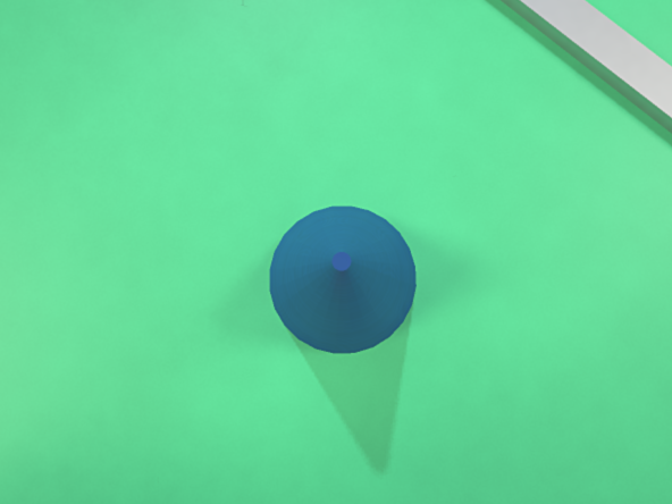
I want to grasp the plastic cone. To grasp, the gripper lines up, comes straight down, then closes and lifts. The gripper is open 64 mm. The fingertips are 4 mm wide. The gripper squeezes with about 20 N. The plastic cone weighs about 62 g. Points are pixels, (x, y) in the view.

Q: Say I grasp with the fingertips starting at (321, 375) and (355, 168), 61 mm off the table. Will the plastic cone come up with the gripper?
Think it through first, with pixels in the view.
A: Way in: clear.
The fingers overlap it by 11 mm from their tips.
Width at the pads: 12 mm
Once gripped, the pads press on it about 20° from head-on.
Weight: about 62 g
Center of mass: (342, 274), 1 mm horizontally from the middle of where it's gripped
The pads can hold that.
Answer: Yes
